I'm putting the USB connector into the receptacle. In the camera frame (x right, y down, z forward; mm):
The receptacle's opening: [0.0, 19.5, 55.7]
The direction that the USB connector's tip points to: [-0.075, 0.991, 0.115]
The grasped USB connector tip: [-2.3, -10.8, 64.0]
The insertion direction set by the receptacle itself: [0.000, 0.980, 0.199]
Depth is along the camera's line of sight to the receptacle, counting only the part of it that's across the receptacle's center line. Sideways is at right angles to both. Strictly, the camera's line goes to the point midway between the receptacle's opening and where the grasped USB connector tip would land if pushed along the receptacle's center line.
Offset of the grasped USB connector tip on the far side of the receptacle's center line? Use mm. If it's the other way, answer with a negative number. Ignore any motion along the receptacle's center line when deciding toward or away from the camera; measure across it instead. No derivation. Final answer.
14
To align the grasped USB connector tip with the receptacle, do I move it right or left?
right
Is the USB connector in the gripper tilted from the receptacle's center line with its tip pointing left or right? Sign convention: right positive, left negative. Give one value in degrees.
-4
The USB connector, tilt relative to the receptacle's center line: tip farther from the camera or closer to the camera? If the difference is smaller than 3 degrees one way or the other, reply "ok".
closer
